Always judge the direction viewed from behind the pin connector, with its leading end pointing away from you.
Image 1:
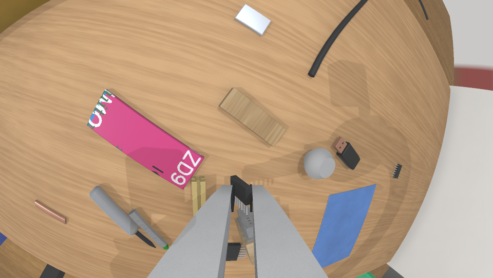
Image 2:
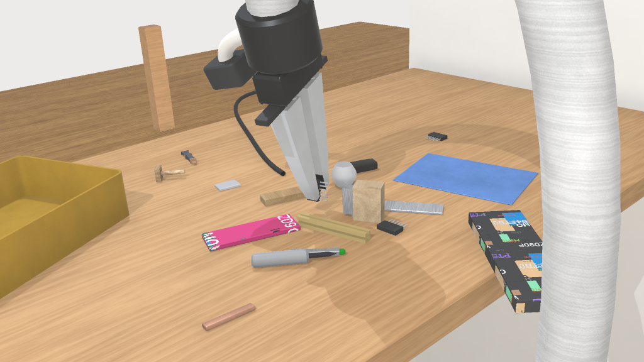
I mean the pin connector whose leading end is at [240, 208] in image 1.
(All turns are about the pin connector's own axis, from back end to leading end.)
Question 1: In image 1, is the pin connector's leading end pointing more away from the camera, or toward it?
Away
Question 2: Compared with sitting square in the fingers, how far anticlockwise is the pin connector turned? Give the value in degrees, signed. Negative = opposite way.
29.7
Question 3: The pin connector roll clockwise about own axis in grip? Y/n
No
